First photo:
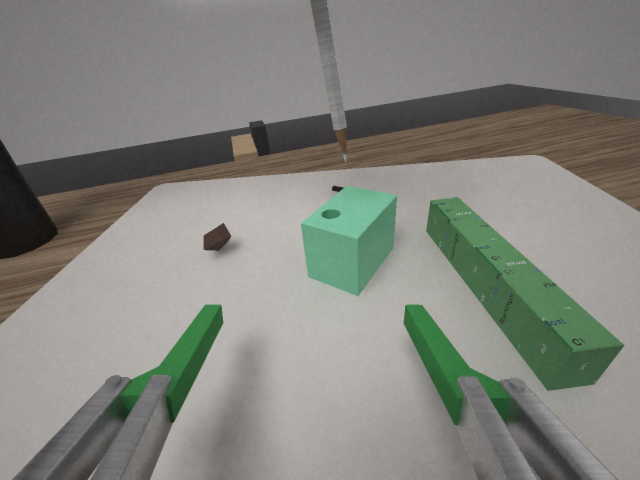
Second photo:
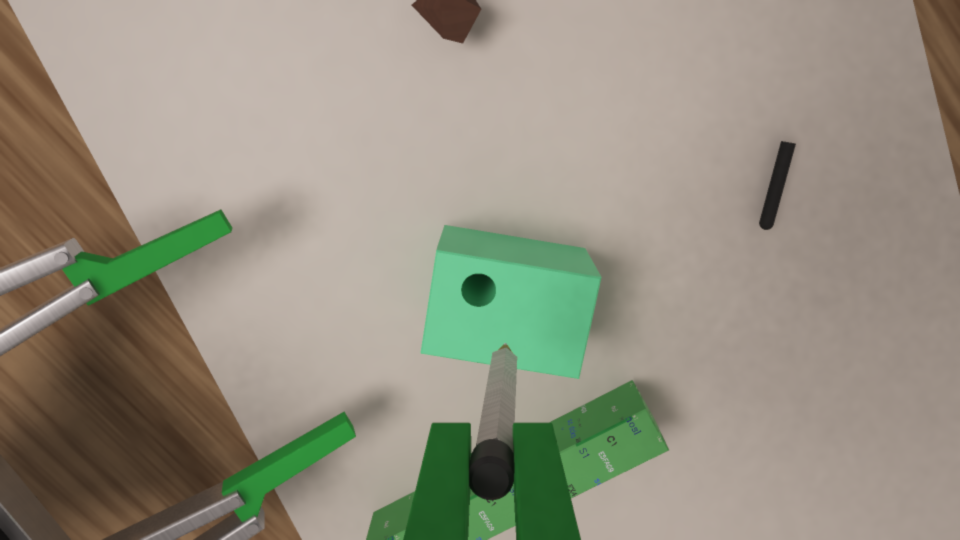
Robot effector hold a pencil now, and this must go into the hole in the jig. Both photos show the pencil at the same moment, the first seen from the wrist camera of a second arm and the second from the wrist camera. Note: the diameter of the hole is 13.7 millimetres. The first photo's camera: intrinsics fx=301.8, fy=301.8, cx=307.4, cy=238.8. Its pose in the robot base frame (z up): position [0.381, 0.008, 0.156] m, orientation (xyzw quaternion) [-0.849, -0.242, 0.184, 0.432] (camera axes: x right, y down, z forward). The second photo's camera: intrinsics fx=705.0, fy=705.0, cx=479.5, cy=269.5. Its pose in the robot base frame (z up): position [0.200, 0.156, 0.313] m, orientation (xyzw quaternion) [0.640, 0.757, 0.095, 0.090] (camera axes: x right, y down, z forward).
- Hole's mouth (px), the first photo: [330, 213]
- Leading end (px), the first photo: [345, 161]
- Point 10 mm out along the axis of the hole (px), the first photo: [330, 201]
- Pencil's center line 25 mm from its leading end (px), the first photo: [339, 122]
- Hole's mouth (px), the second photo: [478, 290]
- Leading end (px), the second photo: [505, 344]
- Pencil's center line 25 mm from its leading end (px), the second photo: [503, 364]
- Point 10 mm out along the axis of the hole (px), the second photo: [478, 297]
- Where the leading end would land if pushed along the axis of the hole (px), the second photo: [503, 311]
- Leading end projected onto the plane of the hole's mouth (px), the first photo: [347, 208]
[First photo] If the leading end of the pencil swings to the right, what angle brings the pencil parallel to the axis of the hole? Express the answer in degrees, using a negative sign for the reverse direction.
-7.3
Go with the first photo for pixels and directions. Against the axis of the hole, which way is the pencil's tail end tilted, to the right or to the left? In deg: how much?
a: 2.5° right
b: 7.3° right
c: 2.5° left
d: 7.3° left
d
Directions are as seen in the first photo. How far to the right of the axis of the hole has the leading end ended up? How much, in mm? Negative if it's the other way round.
11.9
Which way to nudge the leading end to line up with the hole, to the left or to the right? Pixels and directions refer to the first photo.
Left
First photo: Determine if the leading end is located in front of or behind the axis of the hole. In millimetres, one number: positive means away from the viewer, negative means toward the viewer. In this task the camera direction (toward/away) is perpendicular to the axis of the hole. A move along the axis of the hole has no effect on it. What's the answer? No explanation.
5.8
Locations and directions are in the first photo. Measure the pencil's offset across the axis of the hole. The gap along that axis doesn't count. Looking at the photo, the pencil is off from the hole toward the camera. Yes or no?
No
